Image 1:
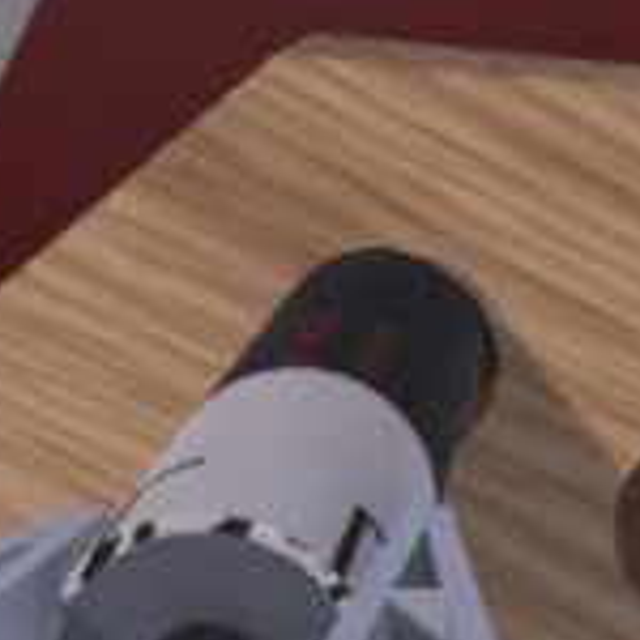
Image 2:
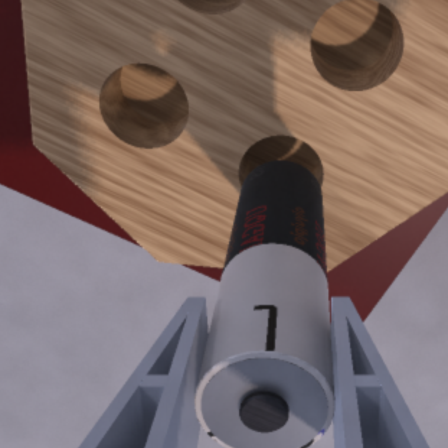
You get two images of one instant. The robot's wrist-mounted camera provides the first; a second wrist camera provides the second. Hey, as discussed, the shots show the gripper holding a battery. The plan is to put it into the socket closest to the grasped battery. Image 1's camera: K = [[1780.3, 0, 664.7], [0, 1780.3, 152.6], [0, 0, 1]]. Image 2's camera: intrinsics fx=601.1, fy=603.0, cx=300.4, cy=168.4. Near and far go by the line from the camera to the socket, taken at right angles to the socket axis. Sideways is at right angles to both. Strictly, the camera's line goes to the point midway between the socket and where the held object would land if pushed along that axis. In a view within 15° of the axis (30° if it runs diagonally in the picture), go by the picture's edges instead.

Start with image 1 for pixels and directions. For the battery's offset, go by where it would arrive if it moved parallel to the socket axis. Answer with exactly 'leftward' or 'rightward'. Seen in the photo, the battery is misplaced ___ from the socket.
leftward
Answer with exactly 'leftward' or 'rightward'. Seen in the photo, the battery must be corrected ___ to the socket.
rightward
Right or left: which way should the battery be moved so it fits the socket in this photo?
right
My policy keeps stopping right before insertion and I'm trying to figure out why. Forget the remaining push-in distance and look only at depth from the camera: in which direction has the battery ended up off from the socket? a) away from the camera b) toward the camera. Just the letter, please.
b
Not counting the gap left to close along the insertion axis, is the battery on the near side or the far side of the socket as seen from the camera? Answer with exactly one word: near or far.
near
